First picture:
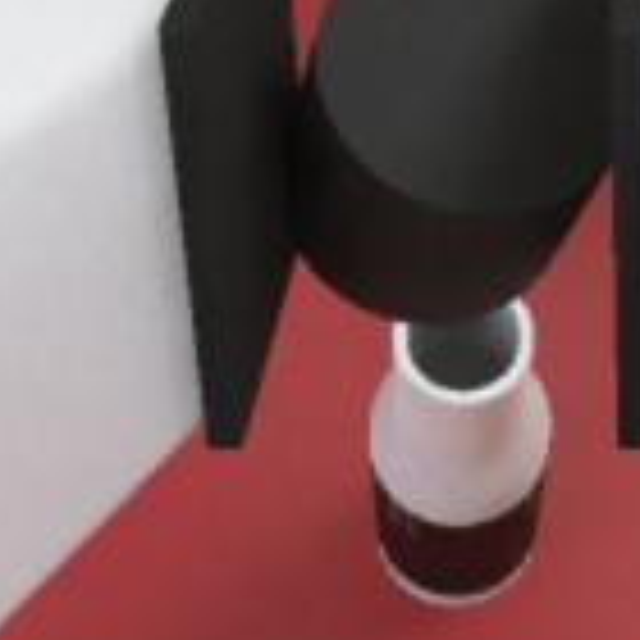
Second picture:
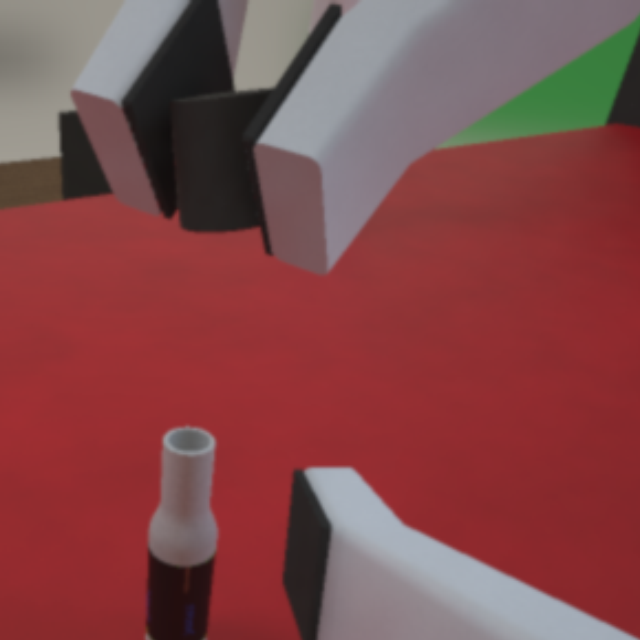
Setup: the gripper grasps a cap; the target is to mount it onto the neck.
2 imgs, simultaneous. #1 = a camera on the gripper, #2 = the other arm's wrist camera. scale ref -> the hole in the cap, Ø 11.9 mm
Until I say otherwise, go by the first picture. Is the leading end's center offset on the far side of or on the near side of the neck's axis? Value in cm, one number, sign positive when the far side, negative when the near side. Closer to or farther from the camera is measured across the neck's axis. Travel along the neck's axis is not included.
-0.44

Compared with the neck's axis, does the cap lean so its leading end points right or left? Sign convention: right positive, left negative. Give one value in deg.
-9

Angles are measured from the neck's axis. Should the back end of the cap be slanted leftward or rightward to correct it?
It should be slanted leftward.

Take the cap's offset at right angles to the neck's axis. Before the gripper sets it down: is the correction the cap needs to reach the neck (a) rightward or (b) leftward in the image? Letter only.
a
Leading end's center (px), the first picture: [425, 187]
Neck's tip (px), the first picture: [463, 336]
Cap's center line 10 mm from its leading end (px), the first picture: [455, 119]
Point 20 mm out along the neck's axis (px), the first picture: [467, 238]
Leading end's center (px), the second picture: [231, 221]
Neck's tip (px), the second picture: [189, 440]
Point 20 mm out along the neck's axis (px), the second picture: [195, 341]
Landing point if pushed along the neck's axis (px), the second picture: [212, 434]
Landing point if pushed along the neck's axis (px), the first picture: [427, 395]
